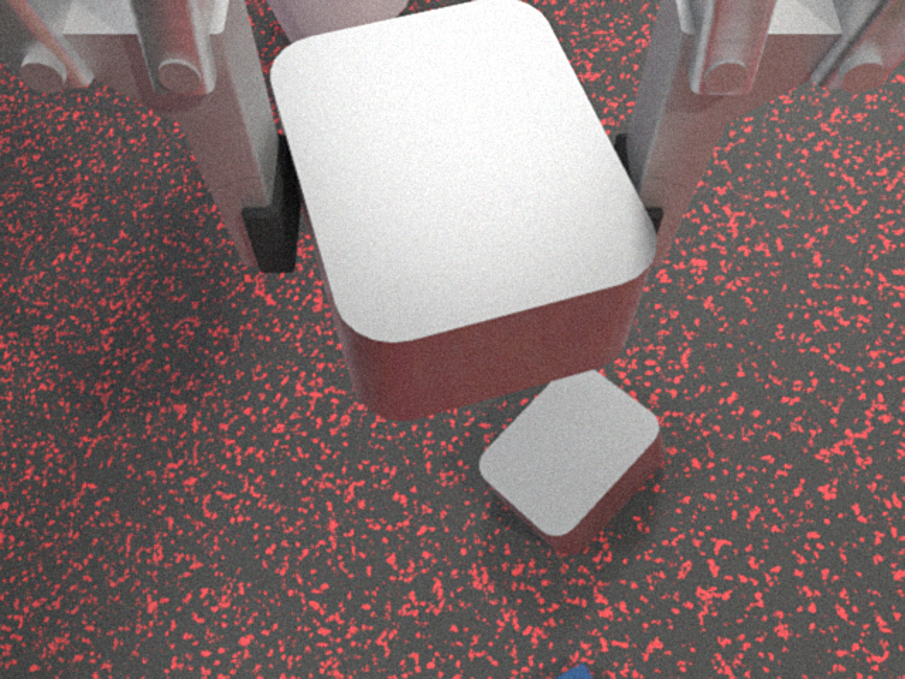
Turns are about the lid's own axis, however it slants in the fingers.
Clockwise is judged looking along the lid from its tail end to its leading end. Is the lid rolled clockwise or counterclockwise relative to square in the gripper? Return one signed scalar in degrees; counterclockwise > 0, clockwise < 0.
17
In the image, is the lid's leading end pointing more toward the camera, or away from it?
away
